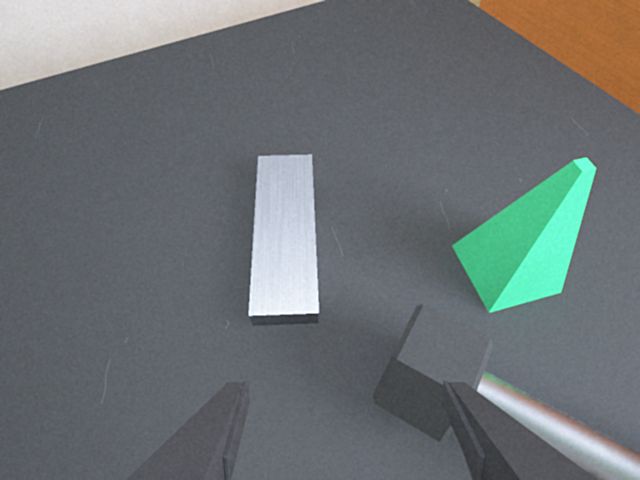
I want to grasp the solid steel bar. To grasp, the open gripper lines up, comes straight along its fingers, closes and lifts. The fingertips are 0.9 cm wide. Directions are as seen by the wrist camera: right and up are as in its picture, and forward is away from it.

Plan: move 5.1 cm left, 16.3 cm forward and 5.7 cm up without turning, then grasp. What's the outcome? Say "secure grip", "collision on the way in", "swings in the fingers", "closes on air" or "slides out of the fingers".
collision on the way in

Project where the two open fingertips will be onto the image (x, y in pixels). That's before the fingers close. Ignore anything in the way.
(218, 235) and (309, 235)
